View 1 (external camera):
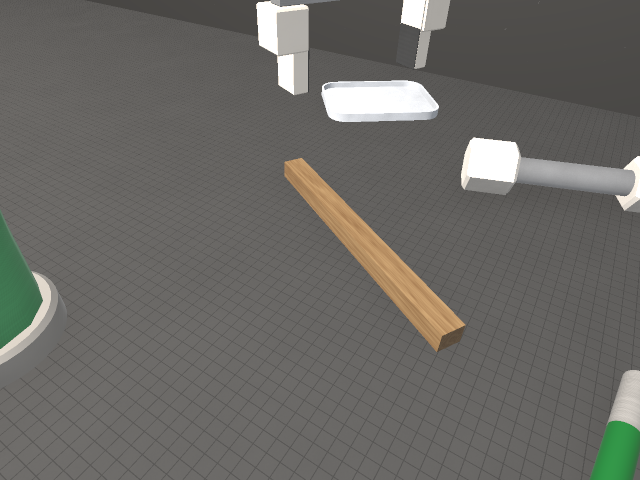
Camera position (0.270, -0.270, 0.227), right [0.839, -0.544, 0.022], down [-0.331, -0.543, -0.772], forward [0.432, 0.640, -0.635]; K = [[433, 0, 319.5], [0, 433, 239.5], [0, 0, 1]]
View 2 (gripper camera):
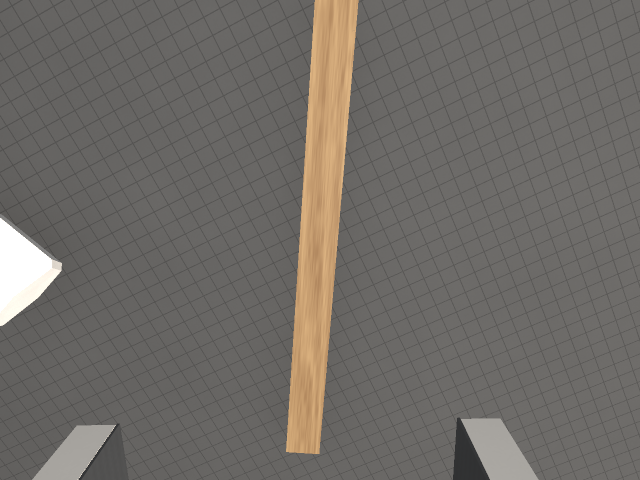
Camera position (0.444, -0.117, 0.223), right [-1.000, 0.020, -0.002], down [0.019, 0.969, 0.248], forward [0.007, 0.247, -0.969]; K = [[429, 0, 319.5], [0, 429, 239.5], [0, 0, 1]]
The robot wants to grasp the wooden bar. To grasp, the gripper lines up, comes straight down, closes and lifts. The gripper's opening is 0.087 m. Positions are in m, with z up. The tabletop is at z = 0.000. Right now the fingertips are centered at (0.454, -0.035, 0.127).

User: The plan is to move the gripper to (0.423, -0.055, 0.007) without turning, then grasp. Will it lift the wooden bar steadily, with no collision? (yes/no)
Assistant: yes
